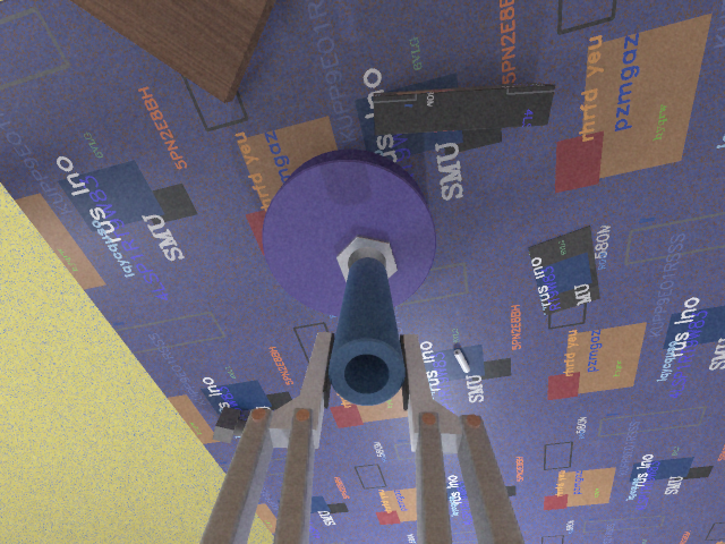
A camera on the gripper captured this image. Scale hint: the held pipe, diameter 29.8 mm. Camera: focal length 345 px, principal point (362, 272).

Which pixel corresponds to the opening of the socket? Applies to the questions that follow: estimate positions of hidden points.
(367, 264)
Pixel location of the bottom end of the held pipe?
(367, 276)
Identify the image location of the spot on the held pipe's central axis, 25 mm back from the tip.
(367, 286)
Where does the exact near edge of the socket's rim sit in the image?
(367, 247)
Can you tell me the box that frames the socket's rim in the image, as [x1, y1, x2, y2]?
[347, 247, 386, 280]
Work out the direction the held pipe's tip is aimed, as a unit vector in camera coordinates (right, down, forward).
[0.02, -0.27, 0.96]
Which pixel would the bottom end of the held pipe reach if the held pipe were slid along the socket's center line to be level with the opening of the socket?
(368, 261)
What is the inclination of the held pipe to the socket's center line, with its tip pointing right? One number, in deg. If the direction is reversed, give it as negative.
-0.2
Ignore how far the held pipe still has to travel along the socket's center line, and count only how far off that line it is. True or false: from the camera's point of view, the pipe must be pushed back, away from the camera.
True
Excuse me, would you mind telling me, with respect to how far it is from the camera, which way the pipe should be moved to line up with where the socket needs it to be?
Farther from the camera
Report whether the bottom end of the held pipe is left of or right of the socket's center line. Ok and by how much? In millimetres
right, 0.7 mm
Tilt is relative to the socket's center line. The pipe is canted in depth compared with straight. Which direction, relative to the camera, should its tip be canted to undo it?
Toward the camera
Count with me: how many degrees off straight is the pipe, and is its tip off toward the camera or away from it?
14.8 degrees, away from the camera.
